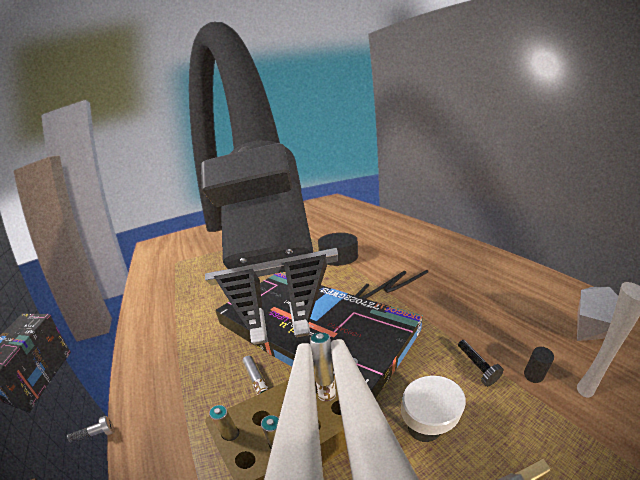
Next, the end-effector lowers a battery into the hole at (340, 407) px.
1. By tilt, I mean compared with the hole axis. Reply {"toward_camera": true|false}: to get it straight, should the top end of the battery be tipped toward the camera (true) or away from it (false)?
{"toward_camera": true}
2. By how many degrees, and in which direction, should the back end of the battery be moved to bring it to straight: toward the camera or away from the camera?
7°, toward the camera
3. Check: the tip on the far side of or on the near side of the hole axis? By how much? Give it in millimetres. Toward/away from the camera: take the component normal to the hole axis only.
3.0 mm to the far side
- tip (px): (327, 395)
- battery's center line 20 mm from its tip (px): (324, 371)
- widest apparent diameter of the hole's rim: 19 px
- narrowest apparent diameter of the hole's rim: 15 px
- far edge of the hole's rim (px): (339, 399)
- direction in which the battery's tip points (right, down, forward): [0.10, 0.96, 0.26]
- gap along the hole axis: 9.9 mm
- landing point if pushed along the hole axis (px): (328, 404)
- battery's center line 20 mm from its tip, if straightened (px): (324, 374)
